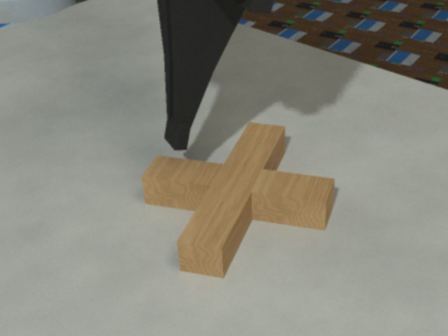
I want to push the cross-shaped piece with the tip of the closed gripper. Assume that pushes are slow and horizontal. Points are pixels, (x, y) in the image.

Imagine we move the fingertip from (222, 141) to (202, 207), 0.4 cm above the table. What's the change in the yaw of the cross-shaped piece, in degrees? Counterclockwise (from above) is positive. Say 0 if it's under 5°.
25
